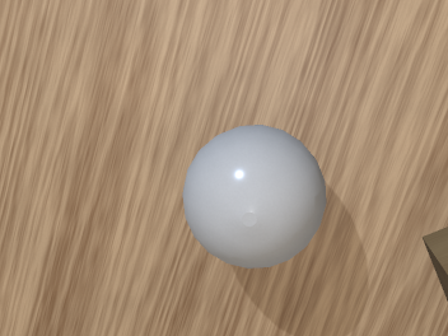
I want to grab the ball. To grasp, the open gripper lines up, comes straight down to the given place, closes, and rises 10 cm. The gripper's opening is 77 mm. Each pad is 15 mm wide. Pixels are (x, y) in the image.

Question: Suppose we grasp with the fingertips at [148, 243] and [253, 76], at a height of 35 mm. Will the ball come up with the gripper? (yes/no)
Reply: no
